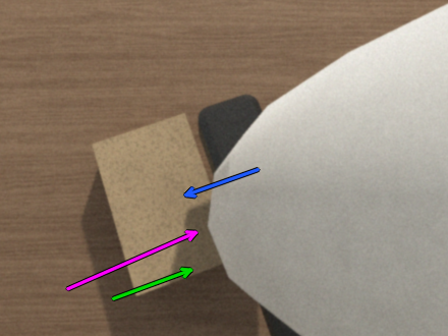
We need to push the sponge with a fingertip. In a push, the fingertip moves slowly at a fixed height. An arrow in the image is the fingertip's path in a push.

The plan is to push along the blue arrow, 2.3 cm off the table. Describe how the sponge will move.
It slides along with almost no turn.
